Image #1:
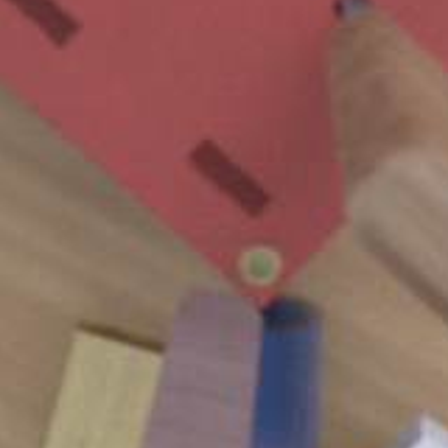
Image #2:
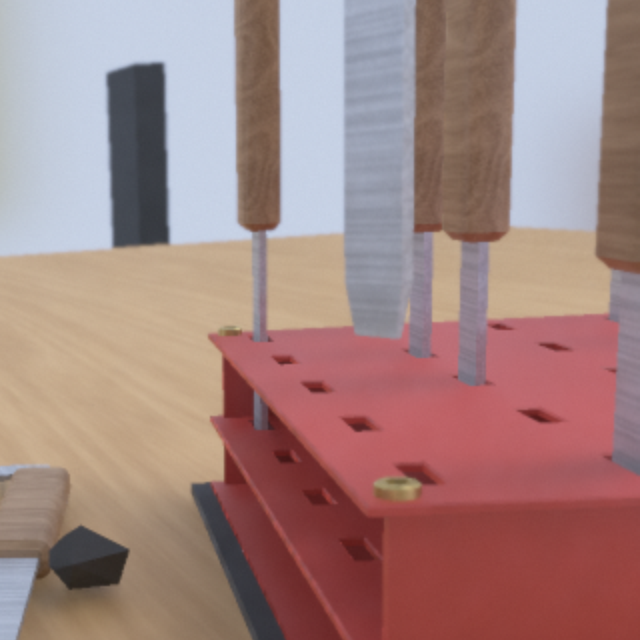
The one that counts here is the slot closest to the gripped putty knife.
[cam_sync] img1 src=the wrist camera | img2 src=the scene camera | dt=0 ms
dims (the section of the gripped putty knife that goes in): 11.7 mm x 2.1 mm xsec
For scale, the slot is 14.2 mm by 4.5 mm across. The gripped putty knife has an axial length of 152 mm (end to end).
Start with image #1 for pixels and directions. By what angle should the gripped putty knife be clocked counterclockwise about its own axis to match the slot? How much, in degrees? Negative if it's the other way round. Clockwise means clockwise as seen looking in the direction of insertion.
-29
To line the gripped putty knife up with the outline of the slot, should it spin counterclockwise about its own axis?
no
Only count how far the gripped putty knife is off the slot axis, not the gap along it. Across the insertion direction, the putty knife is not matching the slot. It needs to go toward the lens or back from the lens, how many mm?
Toward the lens, 11.0 mm.
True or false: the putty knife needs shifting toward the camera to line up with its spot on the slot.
True
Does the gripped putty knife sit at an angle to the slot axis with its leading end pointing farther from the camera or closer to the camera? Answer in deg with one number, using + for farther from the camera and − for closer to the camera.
1
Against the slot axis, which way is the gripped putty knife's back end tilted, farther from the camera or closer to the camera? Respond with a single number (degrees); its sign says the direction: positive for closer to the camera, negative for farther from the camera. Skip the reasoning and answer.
1
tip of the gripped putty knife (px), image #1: [222, 296]
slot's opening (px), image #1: [230, 180]
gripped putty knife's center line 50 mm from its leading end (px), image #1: [196, 439]
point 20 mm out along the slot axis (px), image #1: [225, 217]
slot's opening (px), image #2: [420, 473]
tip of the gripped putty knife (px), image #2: [377, 336]
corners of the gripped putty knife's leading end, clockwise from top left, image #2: [355, 335], [360, 334], [401, 338], [395, 339]
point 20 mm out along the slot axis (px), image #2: [423, 342]
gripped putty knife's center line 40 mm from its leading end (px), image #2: [378, 46]
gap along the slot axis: 22.3 mm
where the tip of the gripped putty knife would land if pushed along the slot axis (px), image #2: [376, 486]
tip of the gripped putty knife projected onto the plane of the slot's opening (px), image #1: [227, 248]
